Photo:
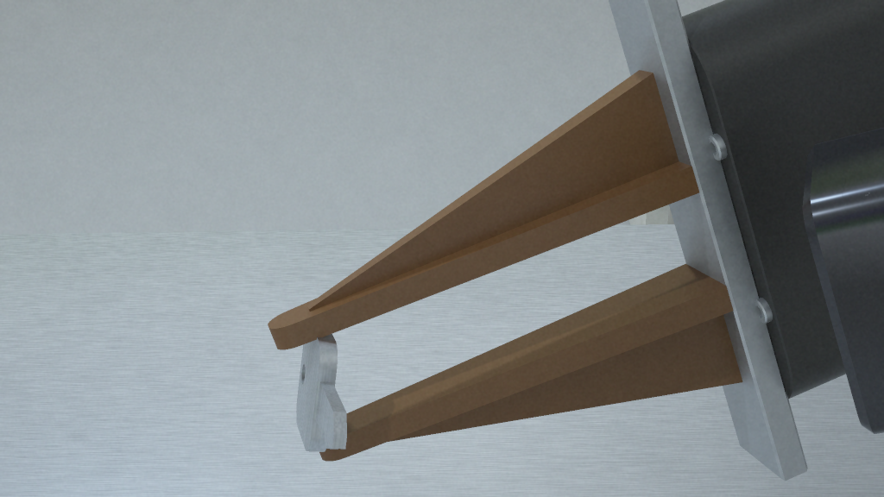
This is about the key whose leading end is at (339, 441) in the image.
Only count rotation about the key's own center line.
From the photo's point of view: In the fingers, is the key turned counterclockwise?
No
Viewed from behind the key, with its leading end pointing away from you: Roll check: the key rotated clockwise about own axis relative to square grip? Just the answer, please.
No
